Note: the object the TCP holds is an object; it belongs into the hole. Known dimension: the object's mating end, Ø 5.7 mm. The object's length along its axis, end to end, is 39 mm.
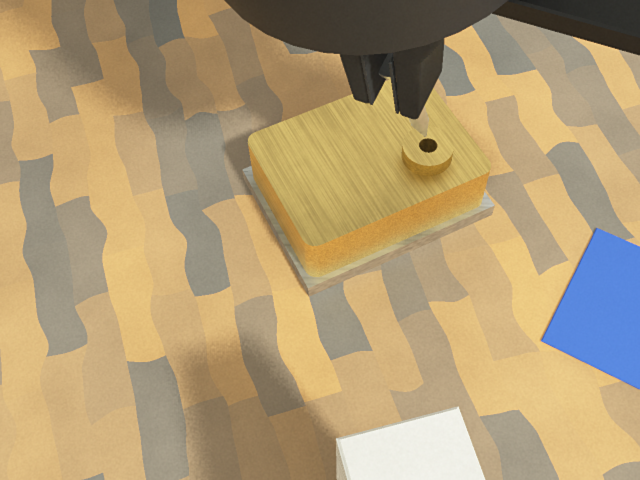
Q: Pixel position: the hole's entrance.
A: (428, 145)

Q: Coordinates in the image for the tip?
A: (425, 135)

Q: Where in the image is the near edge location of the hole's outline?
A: (427, 152)

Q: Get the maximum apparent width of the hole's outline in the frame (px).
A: 19

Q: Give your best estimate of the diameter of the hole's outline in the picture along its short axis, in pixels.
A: 14

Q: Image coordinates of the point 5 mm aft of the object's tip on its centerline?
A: (422, 127)

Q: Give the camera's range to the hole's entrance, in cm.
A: 26.0 cm

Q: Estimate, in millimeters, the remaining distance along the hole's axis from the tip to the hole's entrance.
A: 9.9 mm

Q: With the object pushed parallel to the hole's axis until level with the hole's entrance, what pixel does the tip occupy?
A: (422, 155)

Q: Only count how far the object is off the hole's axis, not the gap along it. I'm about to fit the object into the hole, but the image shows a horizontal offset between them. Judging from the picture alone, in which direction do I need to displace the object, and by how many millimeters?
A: Right, 1.3 mm.

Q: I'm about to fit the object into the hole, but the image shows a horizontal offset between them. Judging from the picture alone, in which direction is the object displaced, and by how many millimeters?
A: Left, 1.3 mm.

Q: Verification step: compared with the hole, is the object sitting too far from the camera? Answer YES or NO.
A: NO

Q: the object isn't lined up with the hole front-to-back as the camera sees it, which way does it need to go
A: back, away from the camera

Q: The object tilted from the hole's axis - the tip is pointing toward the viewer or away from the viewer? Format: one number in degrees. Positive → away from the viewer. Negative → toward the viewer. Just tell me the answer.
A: 8.8

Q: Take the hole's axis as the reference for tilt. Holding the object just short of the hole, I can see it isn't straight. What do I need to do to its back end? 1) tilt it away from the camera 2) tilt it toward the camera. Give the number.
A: 1

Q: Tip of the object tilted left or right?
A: Right
